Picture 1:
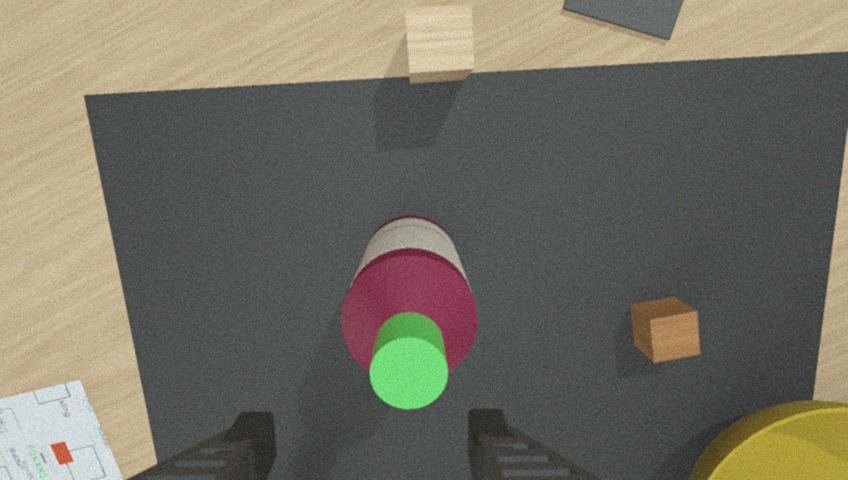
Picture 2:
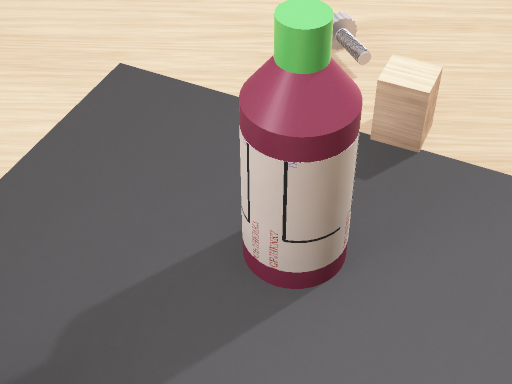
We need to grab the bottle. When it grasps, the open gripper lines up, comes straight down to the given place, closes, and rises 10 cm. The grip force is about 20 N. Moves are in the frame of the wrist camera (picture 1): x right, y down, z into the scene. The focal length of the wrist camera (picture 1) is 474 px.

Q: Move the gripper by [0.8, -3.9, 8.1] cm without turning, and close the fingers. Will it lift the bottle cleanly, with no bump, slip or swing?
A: No
